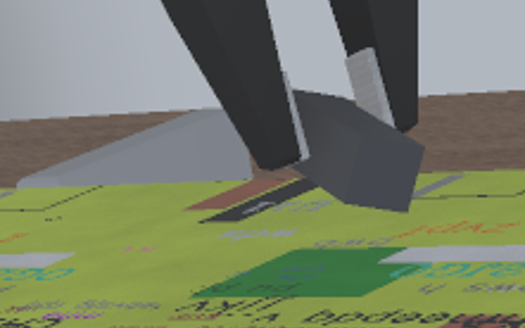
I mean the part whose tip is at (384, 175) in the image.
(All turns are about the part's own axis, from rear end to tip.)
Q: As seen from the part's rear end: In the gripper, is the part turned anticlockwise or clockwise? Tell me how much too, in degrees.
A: anticlockwise, 24°
